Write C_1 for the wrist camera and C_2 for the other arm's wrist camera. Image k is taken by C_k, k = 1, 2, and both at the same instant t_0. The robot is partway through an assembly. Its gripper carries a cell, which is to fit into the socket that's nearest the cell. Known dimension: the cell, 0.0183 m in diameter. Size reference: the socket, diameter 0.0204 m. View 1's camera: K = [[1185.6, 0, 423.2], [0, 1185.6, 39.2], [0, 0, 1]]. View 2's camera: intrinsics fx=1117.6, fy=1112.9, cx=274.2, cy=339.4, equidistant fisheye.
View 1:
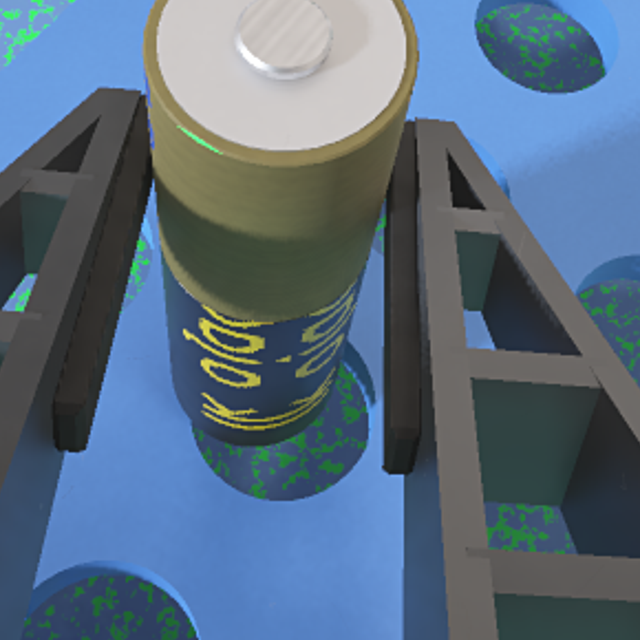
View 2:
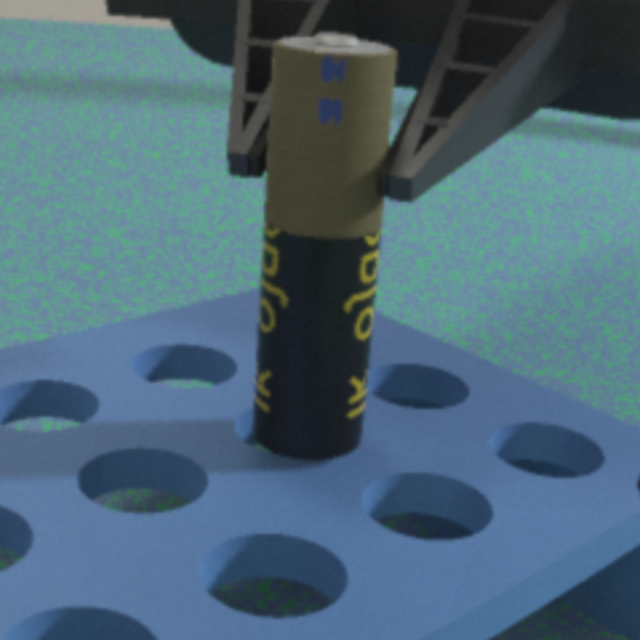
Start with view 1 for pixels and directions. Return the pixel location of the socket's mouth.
(284, 404)
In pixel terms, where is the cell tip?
(255, 364)
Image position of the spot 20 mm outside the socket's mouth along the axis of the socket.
(292, 342)
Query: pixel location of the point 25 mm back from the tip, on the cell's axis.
(263, 276)
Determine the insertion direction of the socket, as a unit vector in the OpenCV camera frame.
[-0.14, 0.56, 0.82]
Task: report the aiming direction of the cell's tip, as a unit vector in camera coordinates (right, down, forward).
[-0.15, 0.55, 0.82]
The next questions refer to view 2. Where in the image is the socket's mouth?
(293, 428)
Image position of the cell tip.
(306, 436)
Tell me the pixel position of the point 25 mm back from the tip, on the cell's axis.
(317, 296)
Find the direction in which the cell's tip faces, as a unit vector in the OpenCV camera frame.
[-0.06, 0.92, 0.38]
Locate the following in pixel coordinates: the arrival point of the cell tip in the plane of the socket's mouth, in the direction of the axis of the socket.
(306, 442)
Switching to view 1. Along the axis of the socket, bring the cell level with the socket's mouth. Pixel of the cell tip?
(255, 367)
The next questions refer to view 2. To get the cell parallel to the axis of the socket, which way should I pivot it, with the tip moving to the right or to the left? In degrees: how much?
0 degrees
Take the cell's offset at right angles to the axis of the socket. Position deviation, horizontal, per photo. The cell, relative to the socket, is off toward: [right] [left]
Right
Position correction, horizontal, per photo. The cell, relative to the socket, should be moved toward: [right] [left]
Left
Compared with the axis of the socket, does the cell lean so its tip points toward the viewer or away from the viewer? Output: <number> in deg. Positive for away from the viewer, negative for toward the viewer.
0
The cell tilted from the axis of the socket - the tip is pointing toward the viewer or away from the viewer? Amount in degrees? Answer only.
0 degrees
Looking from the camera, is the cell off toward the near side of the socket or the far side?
Near side
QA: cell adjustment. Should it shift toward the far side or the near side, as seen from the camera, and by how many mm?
Far side, 4.7 mm
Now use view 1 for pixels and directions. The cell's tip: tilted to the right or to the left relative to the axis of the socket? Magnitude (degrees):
0 degrees
